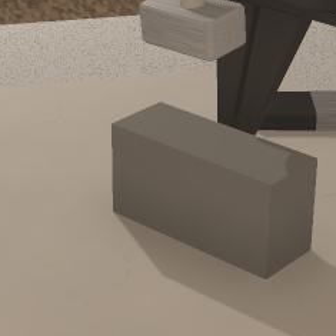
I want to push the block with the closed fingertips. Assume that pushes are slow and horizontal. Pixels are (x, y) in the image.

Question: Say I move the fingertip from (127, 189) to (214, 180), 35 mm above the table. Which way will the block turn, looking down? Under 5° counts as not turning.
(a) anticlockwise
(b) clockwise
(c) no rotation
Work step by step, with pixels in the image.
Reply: In the image, it goes mostly right.
The center of mass is at (210, 186). Projected to the push's height, it's at (210, 178).
The push's line passes through the center of mass.
Pushing right, through the center of mass, slides it with almost no turn.
Answer: c
